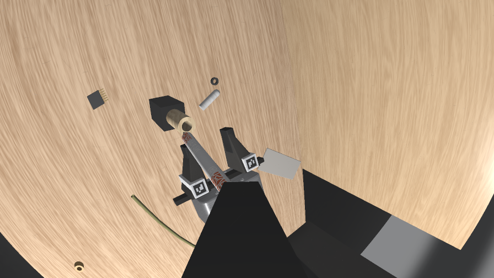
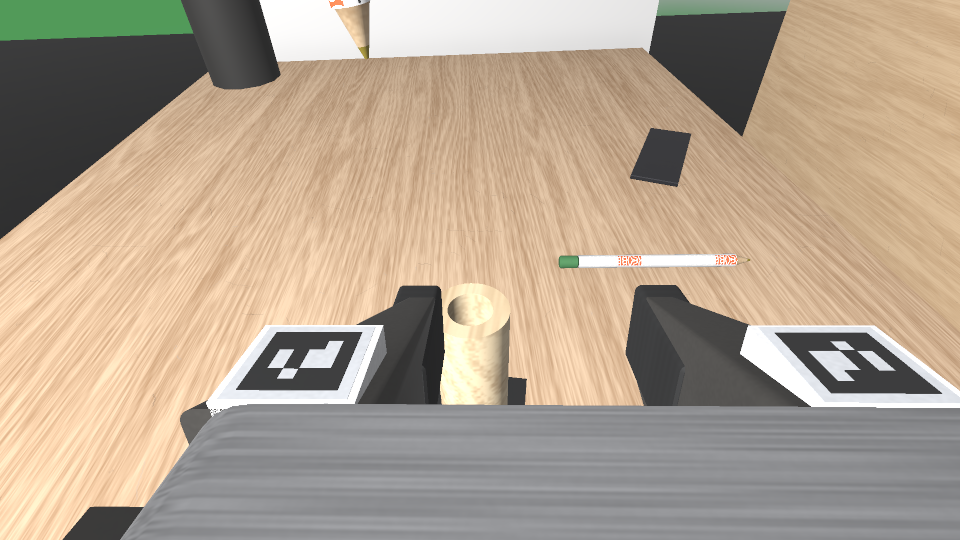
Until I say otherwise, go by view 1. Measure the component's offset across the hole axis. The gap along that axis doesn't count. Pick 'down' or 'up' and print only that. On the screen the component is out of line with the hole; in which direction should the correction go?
down
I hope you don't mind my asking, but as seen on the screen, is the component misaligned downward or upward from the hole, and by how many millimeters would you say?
Upward, 14.6 mm
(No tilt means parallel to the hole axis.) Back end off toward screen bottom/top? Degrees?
Toward screen bottom, 4°
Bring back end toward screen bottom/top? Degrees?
Toward screen top, 4°
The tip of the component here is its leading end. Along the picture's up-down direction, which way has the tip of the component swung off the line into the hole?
Upward
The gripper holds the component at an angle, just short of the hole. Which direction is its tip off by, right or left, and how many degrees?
Right, 6 degrees
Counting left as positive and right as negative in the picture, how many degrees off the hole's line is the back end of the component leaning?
6°
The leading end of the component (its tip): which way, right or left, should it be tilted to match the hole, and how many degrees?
Left, 6°
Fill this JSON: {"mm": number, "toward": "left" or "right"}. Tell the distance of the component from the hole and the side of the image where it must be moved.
{"mm": 24.6, "toward": "right"}
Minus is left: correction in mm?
24.6 mm
